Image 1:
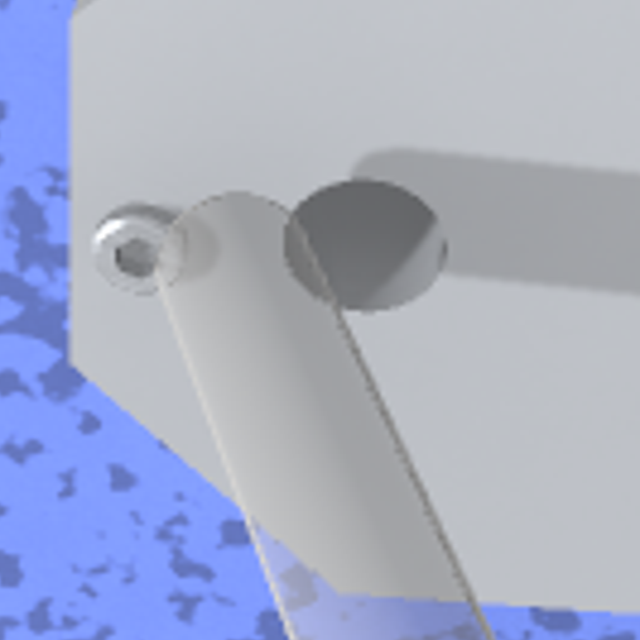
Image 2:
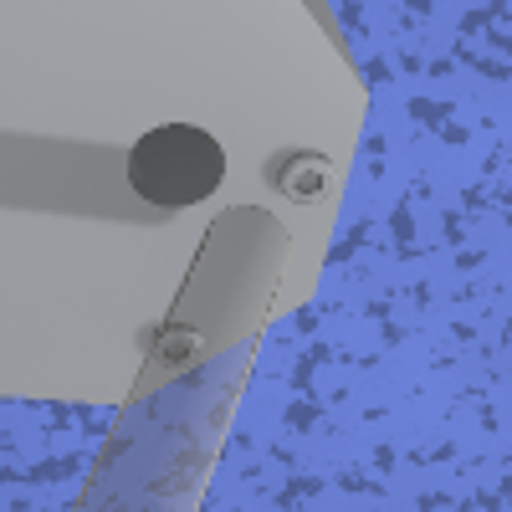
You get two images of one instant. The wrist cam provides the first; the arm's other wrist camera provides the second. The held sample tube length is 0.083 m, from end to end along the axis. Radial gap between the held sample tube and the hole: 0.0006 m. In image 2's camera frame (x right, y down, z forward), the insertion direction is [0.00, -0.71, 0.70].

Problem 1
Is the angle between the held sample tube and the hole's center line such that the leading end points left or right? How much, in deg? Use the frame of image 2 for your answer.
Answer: 19° right
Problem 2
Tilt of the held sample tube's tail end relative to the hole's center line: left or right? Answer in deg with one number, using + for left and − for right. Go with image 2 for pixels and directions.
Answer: +19
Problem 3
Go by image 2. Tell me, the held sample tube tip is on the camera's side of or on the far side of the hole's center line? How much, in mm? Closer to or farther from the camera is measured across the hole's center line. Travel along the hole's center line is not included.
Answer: 7 mm to the far side
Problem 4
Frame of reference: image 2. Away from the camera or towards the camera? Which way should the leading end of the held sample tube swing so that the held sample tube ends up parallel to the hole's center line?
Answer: towards
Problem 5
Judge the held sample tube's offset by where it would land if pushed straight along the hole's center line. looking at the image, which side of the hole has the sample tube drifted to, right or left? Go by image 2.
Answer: right
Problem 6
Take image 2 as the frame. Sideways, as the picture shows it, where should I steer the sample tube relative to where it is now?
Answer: Further left
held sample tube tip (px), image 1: (228, 251)
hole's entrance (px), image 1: (364, 246)
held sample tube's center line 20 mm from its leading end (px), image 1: (307, 439)
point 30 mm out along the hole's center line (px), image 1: (332, 547)
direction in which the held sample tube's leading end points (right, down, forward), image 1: [-0.35, -0.49, 0.80]
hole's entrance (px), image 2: (176, 166)
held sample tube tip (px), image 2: (251, 239)
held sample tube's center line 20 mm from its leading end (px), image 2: (207, 342)
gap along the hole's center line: 7 mm
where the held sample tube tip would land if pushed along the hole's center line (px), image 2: (243, 204)
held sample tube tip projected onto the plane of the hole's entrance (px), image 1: (239, 188)
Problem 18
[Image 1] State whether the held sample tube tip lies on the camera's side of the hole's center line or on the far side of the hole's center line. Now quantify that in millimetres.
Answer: 3 mm to the camera's side
